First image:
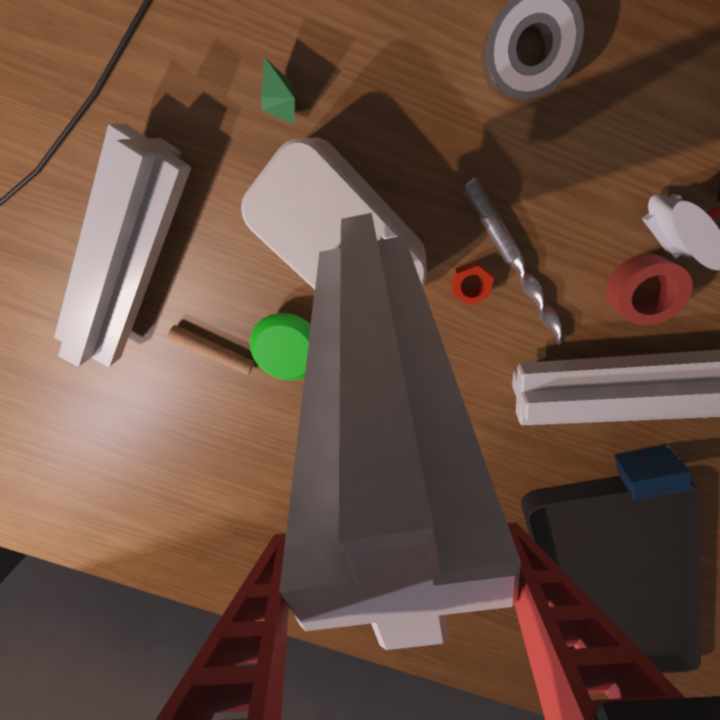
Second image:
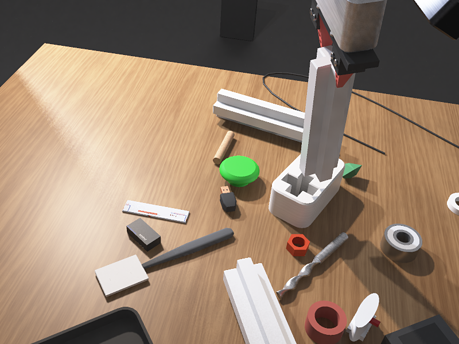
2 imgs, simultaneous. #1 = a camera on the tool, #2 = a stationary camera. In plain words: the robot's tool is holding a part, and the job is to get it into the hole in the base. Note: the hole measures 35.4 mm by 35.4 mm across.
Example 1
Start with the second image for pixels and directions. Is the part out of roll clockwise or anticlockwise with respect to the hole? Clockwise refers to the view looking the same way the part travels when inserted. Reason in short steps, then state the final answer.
Across its tip, its midline runs from x=302, y=172 to x=333, y=163
Matched to the hole, that would run from x=309, y=179 to x=326, y=157
So it's rolled about 36° clockwise
Final answer: Clockwise
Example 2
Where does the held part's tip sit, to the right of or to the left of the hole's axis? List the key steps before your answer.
Tip at x=318, y=168, hole at x=300, y=183
Gap along the axis ≈ 21.7 mm
Pushed straight in, it lands at x=314, y=184
Its miss has a component of 13.6 px to the right
Scale that way ≈ 1.0 px/mm
Offset = 13.6 / 1.0 = 13.6 mm
Final answer: Right
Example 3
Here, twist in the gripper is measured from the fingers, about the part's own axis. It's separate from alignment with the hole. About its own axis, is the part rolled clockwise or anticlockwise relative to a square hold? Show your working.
Across its tip, its midline runs from x=302, y=172 to x=333, y=163
Square in the fingers, that would run from x=301, y=170 to x=334, y=165
So it's rolled about 9° anticlockwise
Final answer: Anticlockwise
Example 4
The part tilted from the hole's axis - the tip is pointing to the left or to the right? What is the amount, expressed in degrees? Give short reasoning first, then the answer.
Tip at x=318, y=168
50 mm back along its center line: x=323, y=133
If it were straight, that would be at x=327, y=127
The difference has a component of 3.0 px to the left
At about 1.11 px/mm, that's 3.0 / 1.11 = 2.7 mm
Its tail end leans asin(2.7 / 50) = 3° that way, so its tip points to the right
Final answer: Right, 3°
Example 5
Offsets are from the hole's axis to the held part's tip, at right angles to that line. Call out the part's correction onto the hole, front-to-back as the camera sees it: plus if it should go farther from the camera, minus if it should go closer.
-4.0 mm
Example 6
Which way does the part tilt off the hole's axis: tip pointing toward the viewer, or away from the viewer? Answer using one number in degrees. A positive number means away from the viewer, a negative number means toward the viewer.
11
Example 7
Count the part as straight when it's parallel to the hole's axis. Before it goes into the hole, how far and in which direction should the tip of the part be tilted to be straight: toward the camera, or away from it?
11° toward the camera
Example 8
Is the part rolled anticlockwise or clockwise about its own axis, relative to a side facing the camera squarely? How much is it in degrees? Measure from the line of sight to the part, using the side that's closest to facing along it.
Anticlockwise, 31°
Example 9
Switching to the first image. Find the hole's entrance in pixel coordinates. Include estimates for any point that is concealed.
x=365, y=273
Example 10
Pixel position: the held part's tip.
x=364, y=256
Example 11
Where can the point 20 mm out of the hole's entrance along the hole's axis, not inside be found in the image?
x=360, y=287
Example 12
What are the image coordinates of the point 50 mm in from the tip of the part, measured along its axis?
x=370, y=317
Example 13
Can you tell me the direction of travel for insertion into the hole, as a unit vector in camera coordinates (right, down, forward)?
[0.11, -0.48, 0.87]
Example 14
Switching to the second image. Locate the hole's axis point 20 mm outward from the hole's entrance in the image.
x=303, y=169
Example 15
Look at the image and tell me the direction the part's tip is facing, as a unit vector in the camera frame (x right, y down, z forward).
[0.04, 0.63, 0.78]
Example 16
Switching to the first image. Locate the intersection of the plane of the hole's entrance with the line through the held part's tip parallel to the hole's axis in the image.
x=369, y=244
